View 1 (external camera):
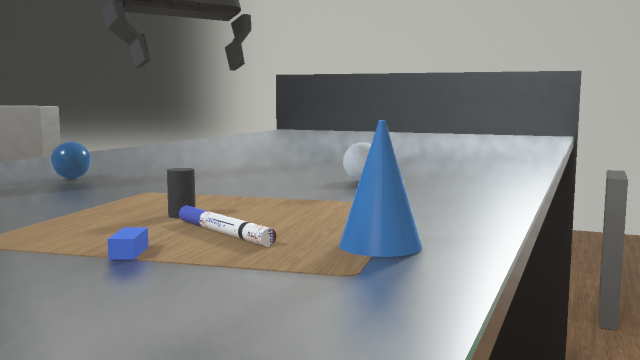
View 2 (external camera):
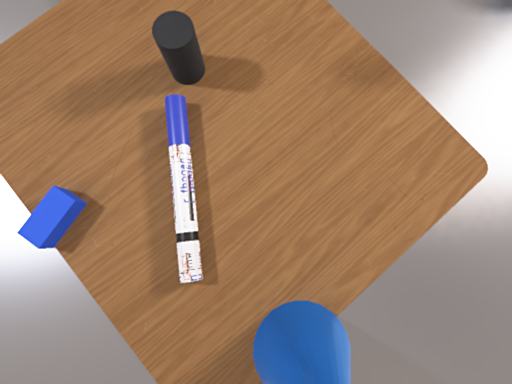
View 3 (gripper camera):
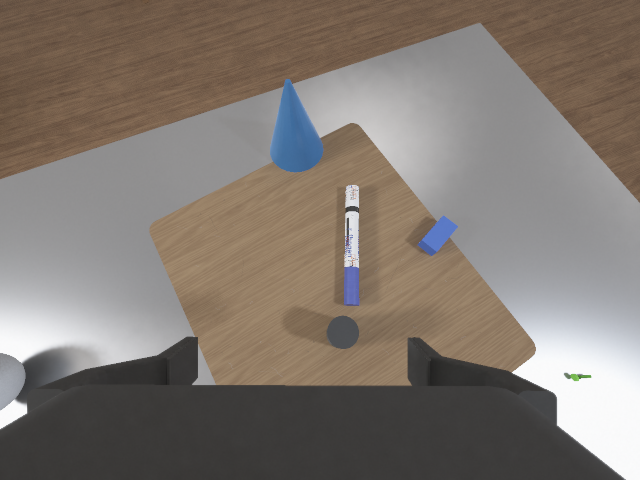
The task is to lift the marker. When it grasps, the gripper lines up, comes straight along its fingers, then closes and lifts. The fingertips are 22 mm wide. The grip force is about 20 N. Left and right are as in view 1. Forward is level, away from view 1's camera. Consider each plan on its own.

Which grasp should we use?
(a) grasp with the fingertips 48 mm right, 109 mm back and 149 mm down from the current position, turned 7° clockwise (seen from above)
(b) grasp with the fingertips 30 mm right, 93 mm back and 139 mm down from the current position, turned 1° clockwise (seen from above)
(a)

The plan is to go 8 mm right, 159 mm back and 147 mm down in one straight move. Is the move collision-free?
No

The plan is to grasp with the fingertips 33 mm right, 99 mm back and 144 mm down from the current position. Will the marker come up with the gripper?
Yes

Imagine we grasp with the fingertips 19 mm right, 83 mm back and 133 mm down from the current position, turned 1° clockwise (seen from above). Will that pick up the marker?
No

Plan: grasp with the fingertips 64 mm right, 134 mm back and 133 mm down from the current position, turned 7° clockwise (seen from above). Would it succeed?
No.

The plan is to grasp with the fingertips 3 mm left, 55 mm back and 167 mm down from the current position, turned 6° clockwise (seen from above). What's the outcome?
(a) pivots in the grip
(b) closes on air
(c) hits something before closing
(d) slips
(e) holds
c

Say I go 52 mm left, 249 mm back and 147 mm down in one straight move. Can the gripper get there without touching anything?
No

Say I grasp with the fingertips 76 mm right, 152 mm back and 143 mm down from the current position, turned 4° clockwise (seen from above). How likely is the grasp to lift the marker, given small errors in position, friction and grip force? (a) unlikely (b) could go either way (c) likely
b

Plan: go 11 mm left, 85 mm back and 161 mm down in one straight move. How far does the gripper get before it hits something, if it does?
About 175 mm
